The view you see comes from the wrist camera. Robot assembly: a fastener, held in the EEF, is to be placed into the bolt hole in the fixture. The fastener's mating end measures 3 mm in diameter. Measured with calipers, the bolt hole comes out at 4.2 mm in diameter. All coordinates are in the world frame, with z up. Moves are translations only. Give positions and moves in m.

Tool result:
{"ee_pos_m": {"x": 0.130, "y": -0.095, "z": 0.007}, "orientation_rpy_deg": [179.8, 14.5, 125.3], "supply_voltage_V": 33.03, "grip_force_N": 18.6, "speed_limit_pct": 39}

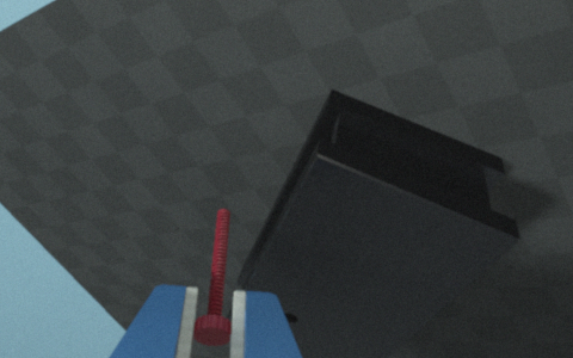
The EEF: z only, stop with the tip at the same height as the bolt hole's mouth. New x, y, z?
{"x": 0.130, "y": -0.095, "z": 0.005}

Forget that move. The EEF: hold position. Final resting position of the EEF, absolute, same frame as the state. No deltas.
{"x": 0.130, "y": -0.095, "z": 0.007}
